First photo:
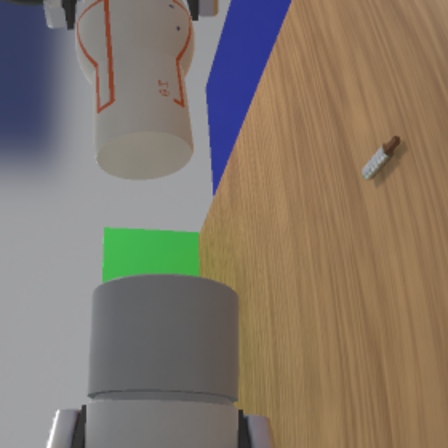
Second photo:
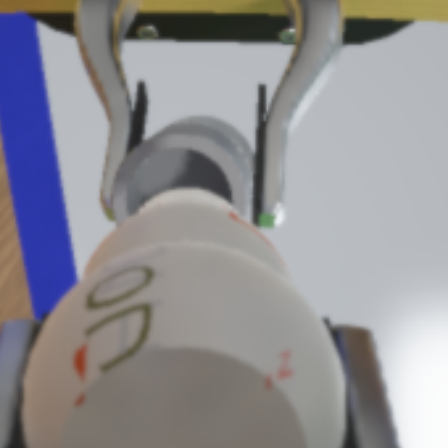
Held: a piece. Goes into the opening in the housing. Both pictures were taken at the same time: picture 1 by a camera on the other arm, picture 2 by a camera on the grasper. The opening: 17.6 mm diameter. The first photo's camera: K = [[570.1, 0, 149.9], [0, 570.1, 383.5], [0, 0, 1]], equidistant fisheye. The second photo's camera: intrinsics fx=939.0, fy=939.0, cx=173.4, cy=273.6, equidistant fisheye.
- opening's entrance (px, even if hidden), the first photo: [165, 295]
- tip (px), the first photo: [144, 157]
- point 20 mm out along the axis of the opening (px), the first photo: [168, 181]
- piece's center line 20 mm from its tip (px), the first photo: [137, 71]
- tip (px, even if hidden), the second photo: [187, 249]
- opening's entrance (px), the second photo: [178, 201]
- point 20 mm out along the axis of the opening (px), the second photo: [162, 224]
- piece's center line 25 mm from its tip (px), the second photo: [186, 302]
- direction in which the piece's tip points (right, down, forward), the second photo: [0.02, -0.26, 0.97]
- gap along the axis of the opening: 26 mm
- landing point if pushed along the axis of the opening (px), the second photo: [204, 215]
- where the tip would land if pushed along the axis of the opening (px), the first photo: [138, 299]
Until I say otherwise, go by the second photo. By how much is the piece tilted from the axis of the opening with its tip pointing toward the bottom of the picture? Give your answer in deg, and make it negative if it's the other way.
-1
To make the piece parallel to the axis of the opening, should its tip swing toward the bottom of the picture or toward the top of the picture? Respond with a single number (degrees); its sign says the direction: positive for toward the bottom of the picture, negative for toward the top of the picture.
1
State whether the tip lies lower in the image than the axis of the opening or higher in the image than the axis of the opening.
lower
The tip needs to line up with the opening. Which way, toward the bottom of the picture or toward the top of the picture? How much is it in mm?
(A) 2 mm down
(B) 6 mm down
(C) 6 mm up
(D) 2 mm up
D
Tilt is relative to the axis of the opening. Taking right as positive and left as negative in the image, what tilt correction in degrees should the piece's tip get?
6°
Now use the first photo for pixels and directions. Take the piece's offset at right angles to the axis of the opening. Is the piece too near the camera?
No
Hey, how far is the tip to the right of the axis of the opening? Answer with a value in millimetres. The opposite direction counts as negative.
-4
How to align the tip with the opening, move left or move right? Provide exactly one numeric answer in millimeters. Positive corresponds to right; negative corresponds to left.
4
